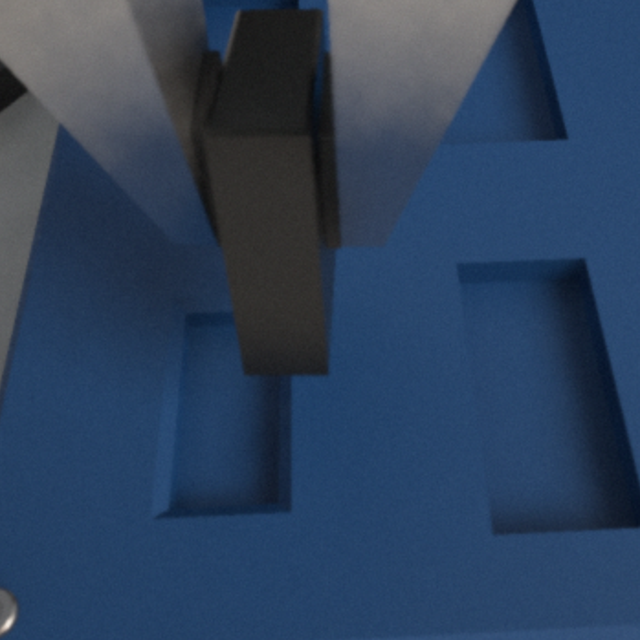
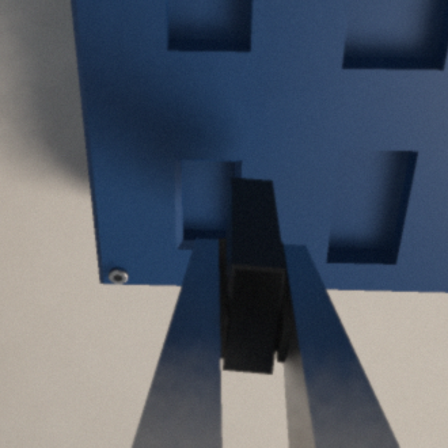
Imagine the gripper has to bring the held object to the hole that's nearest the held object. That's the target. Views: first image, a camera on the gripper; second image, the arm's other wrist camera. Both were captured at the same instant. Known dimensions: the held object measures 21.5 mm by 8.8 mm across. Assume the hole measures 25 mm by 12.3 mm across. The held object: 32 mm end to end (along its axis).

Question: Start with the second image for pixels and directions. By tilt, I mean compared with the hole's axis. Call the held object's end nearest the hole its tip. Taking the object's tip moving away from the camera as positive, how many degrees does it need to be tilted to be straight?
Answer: -13°
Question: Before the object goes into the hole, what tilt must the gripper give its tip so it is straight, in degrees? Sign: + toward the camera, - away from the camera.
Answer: +13°
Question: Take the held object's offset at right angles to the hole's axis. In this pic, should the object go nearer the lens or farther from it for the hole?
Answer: Farther
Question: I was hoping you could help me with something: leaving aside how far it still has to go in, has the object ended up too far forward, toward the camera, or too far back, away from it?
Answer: forward
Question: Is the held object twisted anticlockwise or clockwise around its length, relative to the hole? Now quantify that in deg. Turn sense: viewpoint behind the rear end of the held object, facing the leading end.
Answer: clockwise, 4°
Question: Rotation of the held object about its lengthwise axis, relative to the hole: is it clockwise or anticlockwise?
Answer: clockwise
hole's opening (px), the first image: (227, 396)
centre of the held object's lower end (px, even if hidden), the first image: (294, 302)
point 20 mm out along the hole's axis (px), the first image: (203, 311)
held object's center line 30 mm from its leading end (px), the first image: (270, 79)
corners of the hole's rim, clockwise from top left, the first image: (183, 307), (280, 303), (277, 499), (166, 504)
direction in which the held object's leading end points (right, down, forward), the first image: [0.03, 0.78, 0.63]
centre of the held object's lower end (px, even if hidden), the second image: (247, 222)
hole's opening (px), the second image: (207, 206)
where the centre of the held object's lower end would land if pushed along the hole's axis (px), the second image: (245, 188)
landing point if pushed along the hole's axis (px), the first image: (300, 348)
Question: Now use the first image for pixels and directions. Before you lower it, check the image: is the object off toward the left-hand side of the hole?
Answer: No
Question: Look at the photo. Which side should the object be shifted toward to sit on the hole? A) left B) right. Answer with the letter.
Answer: A
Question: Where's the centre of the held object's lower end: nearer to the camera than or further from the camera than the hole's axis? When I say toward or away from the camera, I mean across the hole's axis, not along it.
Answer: further
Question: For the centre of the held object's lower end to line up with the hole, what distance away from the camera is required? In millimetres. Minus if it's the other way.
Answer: -4
